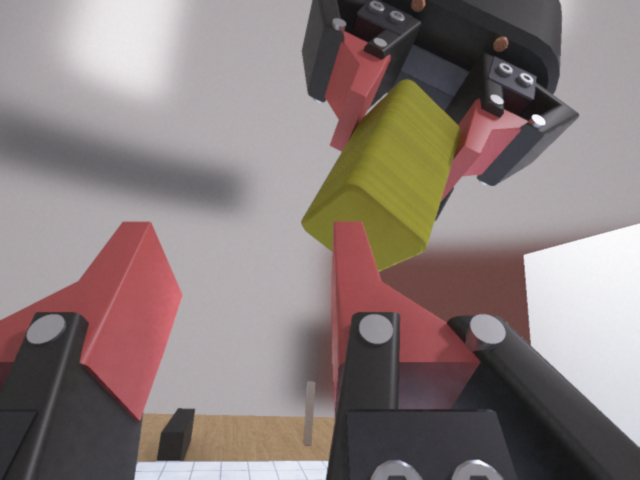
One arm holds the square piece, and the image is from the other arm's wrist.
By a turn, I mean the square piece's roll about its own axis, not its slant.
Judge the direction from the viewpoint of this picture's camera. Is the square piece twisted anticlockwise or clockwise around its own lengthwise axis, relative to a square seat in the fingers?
Clockwise

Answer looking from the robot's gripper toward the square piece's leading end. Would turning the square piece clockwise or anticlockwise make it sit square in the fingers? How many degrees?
Clockwise, 19 degrees

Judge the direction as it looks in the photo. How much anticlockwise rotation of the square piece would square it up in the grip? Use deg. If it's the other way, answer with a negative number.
19
